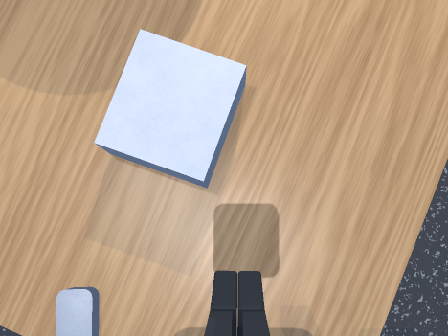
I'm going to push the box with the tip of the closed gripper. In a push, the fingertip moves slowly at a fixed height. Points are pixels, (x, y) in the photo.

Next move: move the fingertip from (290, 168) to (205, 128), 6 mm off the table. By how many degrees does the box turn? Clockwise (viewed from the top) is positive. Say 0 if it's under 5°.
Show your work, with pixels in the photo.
In the photo, it goes mostly left.
The center of mass is at (175, 111). Projected to the push's height, it's at (177, 116).
The push's line passes through the center of mass.
Pushing left, through the center of mass, slides it with almost no turn.
Answer: 0
